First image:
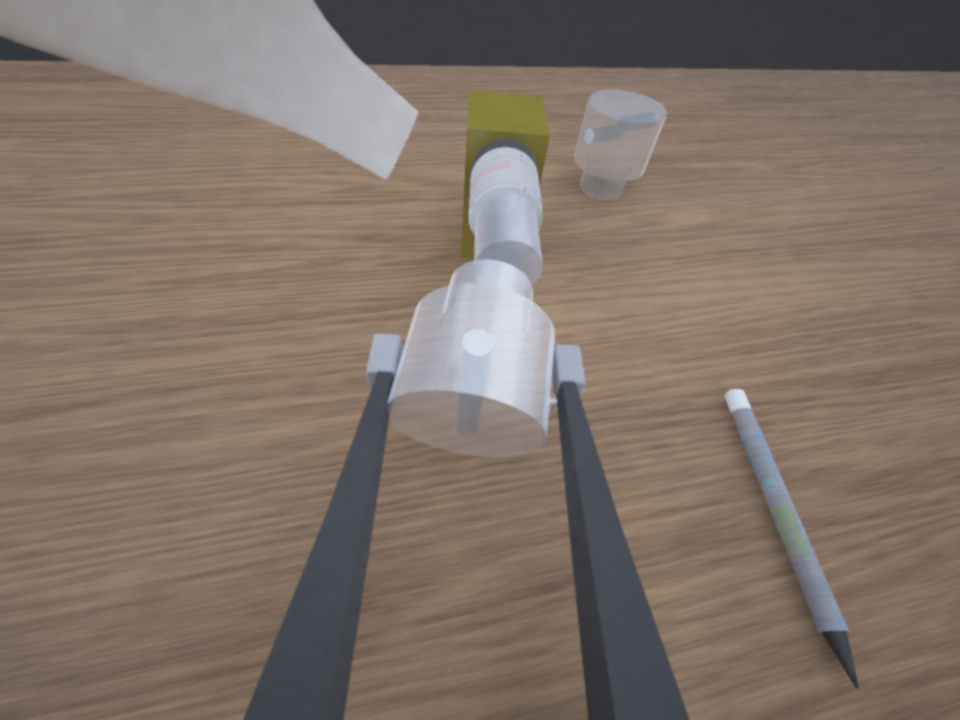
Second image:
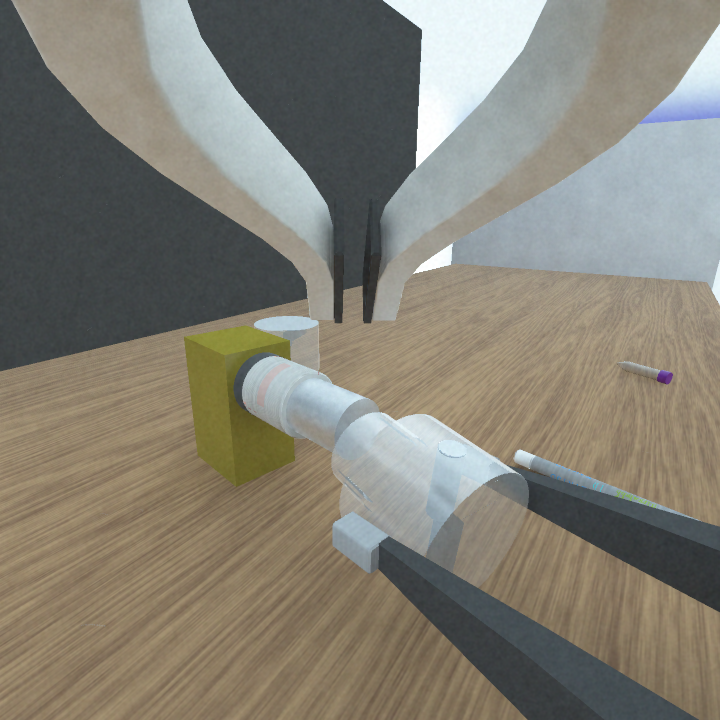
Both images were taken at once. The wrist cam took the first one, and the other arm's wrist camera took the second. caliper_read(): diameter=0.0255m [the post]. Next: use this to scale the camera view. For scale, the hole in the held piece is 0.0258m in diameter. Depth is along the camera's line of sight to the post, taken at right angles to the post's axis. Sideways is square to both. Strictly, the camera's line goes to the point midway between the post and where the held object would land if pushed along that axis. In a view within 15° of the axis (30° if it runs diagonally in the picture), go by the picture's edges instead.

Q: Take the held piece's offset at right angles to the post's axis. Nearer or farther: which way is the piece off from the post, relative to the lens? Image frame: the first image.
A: Farther
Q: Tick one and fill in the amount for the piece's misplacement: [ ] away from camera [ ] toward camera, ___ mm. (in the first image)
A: Away from camera, 1 mm
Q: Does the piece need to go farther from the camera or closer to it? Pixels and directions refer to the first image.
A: Closer to the camera, by 1 mm.
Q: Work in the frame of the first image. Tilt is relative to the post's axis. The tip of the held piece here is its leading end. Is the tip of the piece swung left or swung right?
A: It's swung right.
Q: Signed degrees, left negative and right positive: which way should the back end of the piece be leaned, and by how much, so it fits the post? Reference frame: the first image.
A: +9°
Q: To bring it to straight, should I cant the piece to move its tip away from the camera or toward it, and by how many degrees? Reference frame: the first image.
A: Tip away from the camera, 6°
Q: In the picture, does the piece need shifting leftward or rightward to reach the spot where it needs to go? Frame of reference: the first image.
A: It needs shifting rightward.
